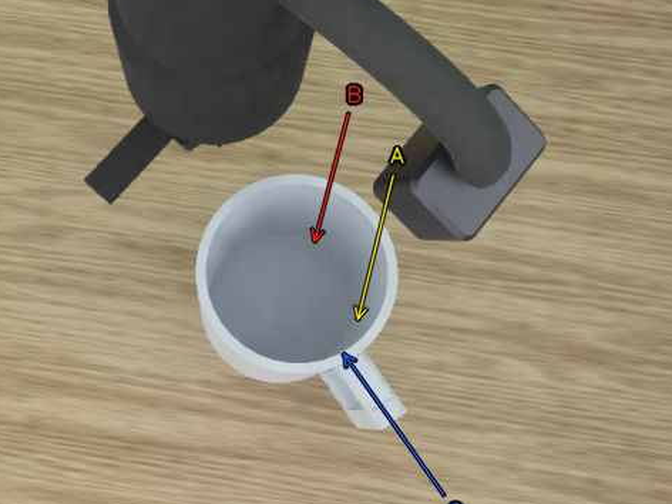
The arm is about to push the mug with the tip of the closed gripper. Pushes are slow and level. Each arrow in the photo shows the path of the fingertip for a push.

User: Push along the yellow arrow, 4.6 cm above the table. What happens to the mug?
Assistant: It slides, and turns clockwise by about 30° (seen from above).
